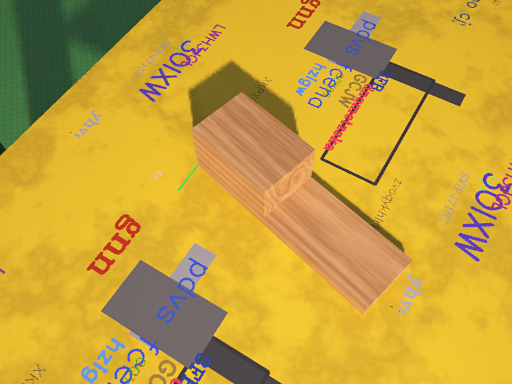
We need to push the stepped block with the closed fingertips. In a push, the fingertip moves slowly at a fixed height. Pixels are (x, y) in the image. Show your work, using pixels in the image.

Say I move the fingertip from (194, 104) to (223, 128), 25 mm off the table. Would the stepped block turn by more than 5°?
Center of mass: (271, 177)
The line of the push goes through the center of mass.
That leaves almost no lever to turn it.
Answer: No.
